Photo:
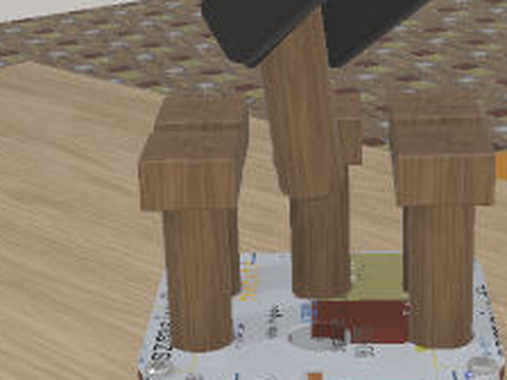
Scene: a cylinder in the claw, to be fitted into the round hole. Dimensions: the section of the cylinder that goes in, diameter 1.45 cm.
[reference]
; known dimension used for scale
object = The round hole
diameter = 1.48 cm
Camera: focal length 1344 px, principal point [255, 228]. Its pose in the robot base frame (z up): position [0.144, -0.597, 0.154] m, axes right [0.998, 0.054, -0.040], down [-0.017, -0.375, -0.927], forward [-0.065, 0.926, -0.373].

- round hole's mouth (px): [320, 335]
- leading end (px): [312, 188]
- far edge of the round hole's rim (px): [320, 321]
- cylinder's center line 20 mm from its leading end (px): [300, 107]
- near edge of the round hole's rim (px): [320, 350]
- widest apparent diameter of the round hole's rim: 64 px
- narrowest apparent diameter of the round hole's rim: 29 px
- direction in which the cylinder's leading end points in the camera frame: [0.15, 0.86, 0.49]
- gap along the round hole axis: 36 mm
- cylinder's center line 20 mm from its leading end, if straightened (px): [310, 101]
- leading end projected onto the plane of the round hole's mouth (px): [316, 334]
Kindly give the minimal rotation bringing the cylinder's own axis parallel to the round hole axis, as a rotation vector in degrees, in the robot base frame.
[-8, 6, 0]
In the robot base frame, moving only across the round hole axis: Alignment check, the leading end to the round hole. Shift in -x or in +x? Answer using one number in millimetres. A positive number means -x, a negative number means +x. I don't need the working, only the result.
-1
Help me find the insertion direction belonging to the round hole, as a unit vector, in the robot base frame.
[0.00, 0.00, -1.00]
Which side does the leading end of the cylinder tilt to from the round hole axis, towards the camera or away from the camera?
away
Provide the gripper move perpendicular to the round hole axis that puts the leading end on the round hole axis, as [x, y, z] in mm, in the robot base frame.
[0.9, -0.6, 0.0]
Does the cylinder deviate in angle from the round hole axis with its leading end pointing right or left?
right
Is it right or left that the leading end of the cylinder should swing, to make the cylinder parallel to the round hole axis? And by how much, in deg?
6° left
